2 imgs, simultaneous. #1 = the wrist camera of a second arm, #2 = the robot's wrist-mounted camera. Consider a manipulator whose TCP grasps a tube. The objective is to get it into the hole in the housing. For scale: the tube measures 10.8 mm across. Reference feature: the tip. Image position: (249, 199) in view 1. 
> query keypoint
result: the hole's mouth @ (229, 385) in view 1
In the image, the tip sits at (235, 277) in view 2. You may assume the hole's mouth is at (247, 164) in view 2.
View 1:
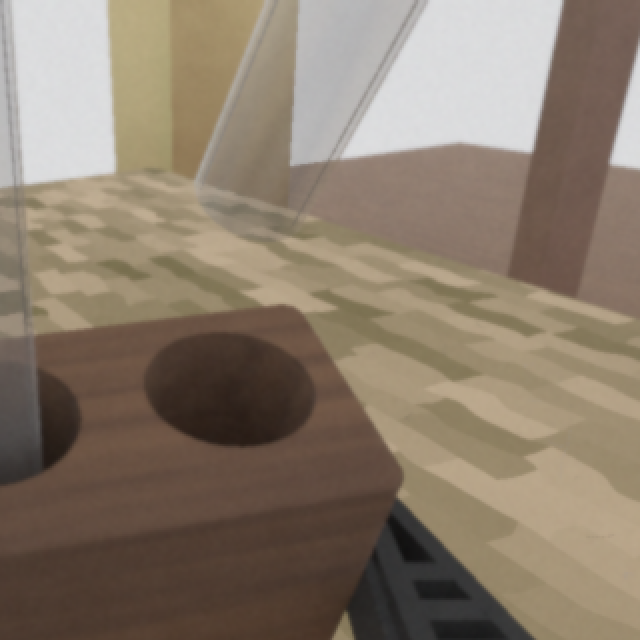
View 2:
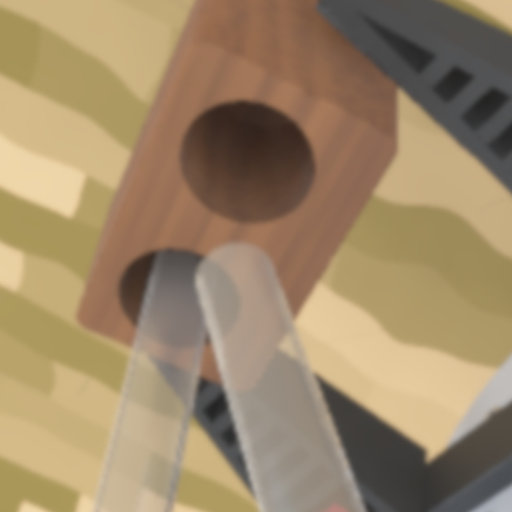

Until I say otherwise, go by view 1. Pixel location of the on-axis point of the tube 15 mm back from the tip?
(322, 47)

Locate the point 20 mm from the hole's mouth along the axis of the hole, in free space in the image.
(255, 235)

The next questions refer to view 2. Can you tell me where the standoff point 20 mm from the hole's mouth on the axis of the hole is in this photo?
(233, 241)

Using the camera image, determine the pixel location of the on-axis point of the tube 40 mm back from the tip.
(299, 471)

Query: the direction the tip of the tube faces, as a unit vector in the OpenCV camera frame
[-0.24, -0.70, 0.67]

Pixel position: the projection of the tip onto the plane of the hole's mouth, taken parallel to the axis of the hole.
(251, 179)

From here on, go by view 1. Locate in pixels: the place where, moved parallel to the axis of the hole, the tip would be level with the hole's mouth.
(217, 396)

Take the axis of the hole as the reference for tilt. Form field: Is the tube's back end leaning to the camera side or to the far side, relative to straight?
The back end leans 9° to the camera side.

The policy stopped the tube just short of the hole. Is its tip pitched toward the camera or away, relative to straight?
Its tip is pitched away from the camera.

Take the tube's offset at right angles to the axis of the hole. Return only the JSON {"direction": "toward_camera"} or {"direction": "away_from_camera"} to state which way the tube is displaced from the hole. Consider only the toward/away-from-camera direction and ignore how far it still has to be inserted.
{"direction": "toward_camera"}

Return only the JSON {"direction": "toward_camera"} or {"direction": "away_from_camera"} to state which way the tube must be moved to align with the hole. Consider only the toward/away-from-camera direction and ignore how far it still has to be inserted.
{"direction": "away_from_camera"}

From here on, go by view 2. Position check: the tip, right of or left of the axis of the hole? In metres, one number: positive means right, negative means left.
0.0010
